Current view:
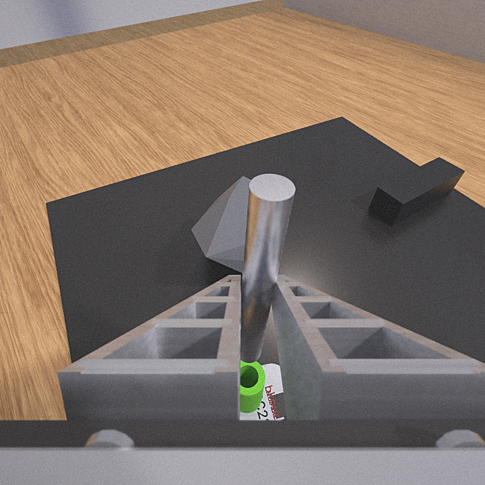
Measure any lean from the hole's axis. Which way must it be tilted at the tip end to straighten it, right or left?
right
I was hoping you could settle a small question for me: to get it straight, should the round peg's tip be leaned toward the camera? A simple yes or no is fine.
No
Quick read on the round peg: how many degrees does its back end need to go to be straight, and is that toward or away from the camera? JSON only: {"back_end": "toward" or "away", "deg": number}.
{"back_end": "toward", "deg": 3}
